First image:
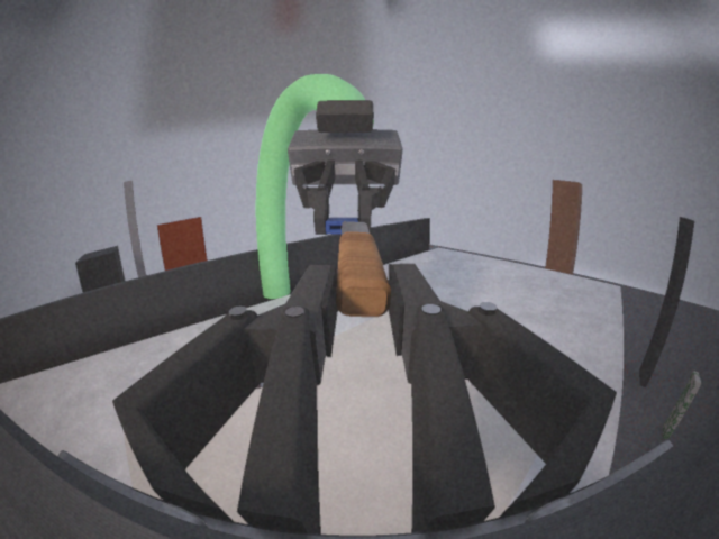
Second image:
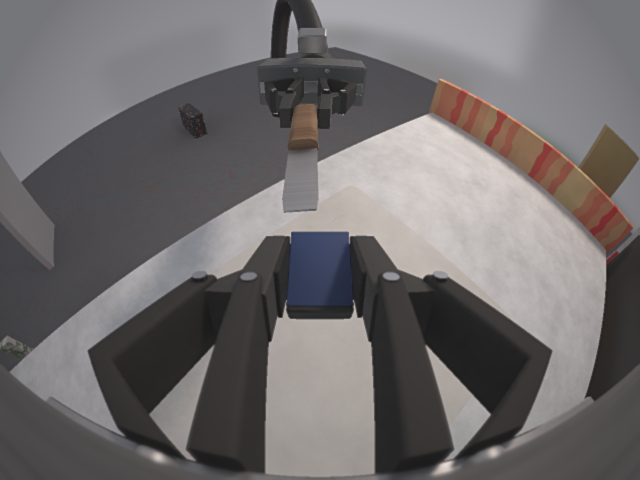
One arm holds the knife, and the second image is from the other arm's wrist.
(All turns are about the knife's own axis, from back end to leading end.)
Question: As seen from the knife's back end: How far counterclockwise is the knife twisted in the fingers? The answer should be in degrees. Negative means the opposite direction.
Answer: -5

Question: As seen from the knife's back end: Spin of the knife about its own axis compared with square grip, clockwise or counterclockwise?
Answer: clockwise
